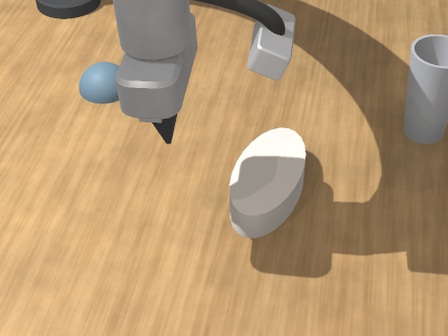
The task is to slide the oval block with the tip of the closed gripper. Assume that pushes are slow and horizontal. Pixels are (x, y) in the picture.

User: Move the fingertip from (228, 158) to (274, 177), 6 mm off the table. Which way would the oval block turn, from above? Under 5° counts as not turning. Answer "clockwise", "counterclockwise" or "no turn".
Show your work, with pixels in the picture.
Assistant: In the picture, it goes mostly right.
The center of mass is at (268, 180). Projected to the push's height, it's at (267, 187).
The push's line passes above the center of mass.
Pushing right, above the center of mass, turns it clockwise.
Answer: clockwise
